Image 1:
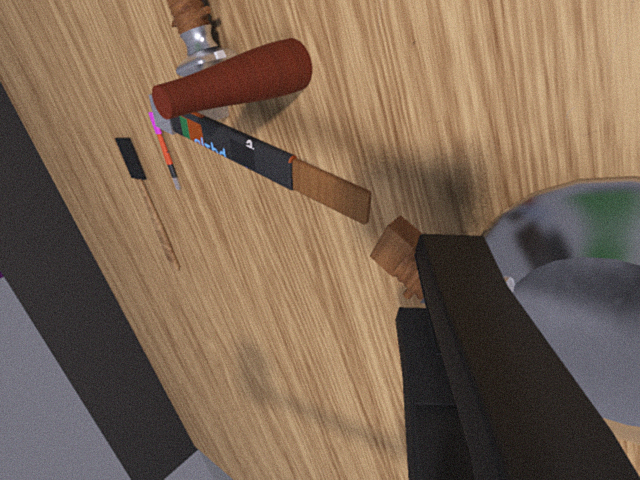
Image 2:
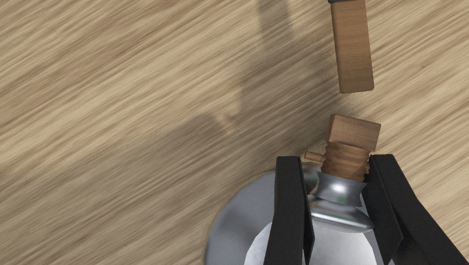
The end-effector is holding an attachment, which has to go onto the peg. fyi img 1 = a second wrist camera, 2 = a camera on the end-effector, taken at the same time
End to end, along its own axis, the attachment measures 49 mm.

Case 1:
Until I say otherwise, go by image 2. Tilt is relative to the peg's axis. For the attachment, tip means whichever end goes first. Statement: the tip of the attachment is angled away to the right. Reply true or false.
true

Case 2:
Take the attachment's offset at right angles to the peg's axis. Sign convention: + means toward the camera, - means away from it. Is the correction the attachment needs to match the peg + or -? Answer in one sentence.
The correction is -.

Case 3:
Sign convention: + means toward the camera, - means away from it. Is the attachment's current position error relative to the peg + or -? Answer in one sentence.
The error is +.

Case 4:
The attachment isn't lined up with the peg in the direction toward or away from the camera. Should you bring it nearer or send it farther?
Farther

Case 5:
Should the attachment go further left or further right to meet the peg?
right

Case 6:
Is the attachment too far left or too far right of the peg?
left
